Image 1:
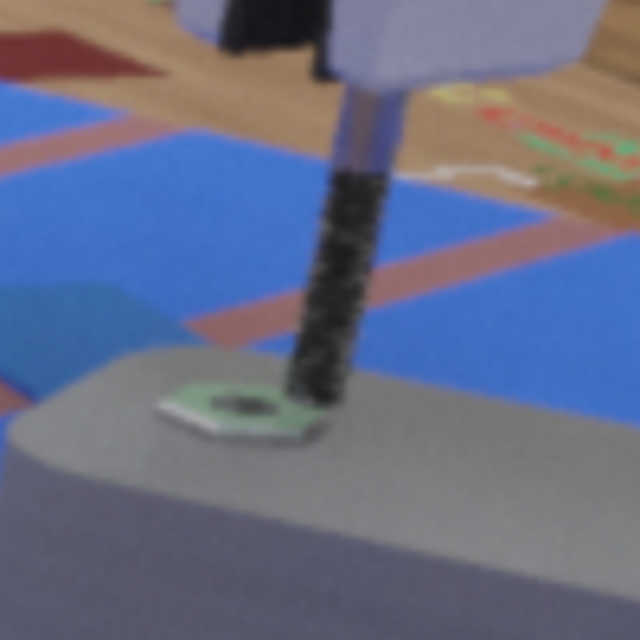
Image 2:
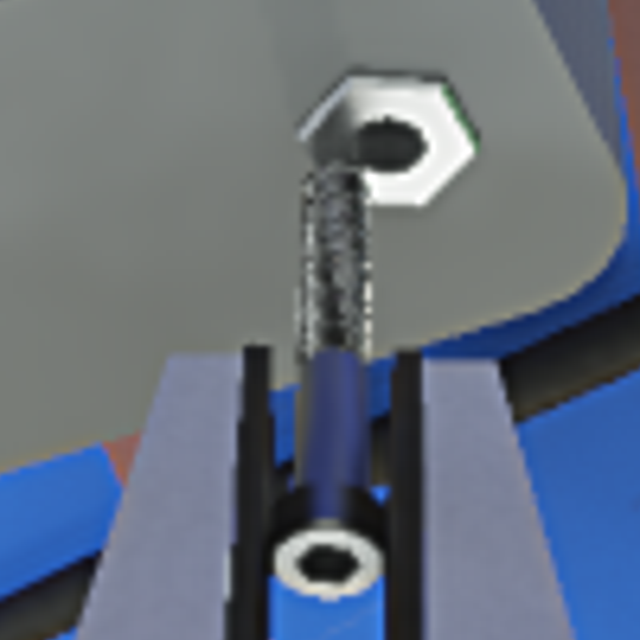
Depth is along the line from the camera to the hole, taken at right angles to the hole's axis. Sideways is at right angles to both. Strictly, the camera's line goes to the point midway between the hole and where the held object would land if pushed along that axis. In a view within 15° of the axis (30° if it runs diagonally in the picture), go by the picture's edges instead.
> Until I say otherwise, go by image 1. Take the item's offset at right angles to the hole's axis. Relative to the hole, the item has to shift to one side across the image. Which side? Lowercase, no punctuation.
left

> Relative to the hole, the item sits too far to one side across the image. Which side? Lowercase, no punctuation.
right
